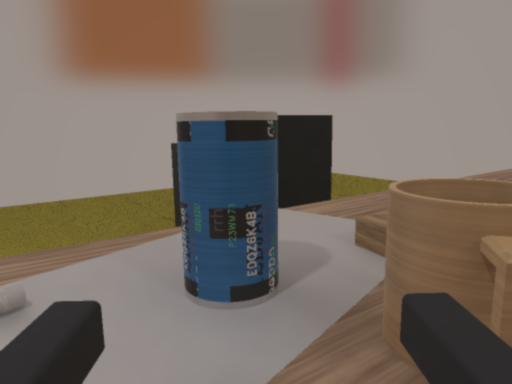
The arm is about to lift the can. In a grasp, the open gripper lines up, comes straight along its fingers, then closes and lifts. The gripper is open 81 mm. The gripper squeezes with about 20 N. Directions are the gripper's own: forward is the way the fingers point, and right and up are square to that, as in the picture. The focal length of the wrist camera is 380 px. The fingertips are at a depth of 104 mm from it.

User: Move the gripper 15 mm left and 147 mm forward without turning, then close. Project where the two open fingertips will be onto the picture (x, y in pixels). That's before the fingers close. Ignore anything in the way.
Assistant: (165, 208) and (289, 206)

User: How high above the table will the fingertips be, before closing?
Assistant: 61 mm

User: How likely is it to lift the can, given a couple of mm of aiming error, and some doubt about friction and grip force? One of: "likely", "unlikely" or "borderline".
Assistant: borderline
